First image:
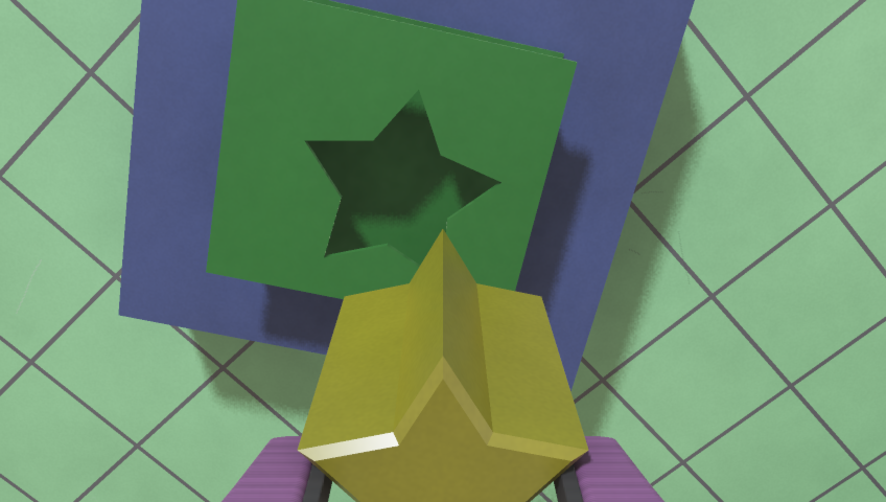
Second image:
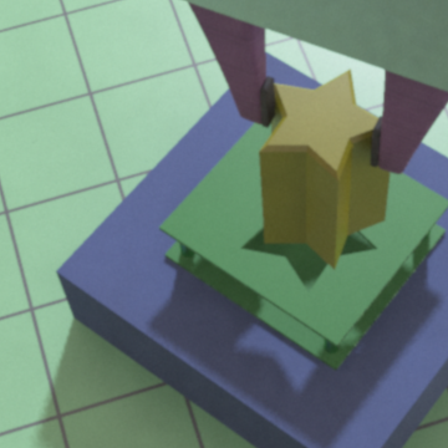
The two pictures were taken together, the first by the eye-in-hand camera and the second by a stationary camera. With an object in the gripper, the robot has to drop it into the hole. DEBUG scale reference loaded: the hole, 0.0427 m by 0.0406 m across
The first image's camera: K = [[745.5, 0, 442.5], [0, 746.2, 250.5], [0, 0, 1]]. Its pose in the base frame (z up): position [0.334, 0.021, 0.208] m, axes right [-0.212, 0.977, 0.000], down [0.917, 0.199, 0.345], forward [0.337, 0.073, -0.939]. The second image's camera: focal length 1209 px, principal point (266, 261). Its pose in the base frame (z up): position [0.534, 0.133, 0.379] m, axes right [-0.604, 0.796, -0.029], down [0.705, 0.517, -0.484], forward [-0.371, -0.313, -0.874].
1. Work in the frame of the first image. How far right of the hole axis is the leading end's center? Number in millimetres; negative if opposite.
11.0
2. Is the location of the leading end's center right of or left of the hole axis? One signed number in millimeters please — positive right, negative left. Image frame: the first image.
11.0
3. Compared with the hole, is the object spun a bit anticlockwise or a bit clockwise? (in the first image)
anticlockwise
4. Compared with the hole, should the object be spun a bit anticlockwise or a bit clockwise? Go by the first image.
clockwise
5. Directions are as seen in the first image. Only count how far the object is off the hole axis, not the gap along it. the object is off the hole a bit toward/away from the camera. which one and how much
away, 13.0 mm
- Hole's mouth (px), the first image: (397, 192)
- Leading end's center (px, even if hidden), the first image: (442, 322)
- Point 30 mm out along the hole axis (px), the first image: (388, 238)
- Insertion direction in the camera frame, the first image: [0.00, -0.35, 0.94]
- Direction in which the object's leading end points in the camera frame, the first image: [0.00, -0.35, 0.94]
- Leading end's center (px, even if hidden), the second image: (320, 217)
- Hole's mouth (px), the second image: (309, 229)
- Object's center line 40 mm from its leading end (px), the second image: (322, 135)
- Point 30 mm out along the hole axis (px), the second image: (309, 176)
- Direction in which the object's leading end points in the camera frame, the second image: [0.03, 0.48, 0.87]
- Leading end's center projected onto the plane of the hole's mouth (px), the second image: (319, 276)
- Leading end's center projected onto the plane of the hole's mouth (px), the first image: (442, 253)
